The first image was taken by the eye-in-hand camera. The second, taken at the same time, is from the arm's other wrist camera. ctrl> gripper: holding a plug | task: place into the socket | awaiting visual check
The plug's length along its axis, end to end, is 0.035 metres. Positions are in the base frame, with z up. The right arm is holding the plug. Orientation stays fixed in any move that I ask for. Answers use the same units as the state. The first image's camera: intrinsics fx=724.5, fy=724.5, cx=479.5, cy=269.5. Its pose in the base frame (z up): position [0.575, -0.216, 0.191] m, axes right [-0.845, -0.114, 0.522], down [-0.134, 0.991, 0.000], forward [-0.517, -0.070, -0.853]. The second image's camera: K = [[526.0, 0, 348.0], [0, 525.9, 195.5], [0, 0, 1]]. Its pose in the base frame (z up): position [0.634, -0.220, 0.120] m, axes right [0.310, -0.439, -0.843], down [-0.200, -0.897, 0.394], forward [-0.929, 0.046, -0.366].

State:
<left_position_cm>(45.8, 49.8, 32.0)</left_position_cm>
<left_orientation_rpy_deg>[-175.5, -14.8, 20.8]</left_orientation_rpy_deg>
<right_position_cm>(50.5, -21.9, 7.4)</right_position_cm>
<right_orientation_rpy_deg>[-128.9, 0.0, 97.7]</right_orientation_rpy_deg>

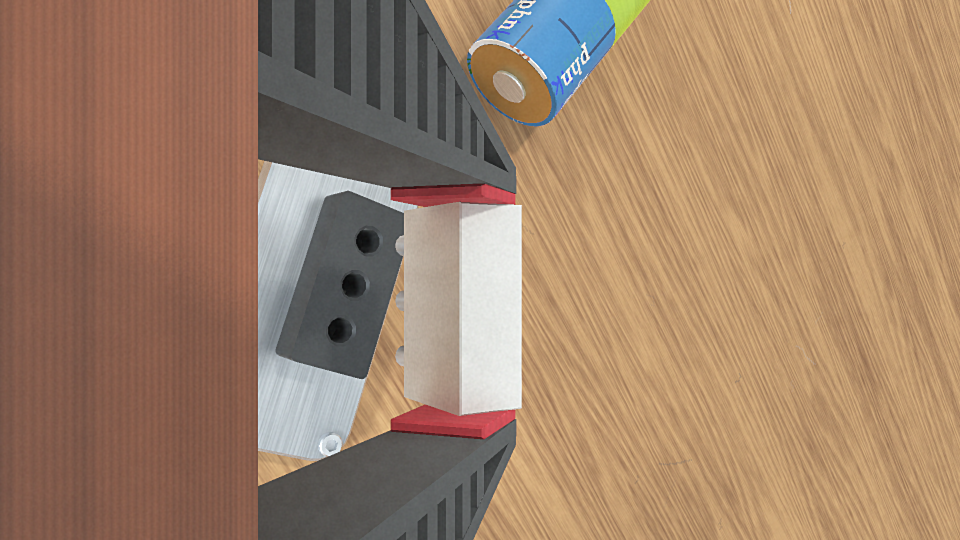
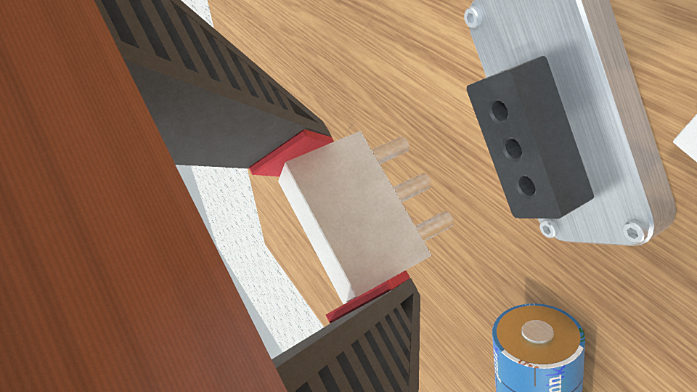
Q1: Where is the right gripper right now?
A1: (50.5, -21.9, 7.4)
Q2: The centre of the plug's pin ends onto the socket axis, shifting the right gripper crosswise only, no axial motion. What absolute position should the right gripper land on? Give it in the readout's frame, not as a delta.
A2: (50.5, -22.2, 7.4)
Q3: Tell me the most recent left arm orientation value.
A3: [-175.5, -14.8, 20.8]
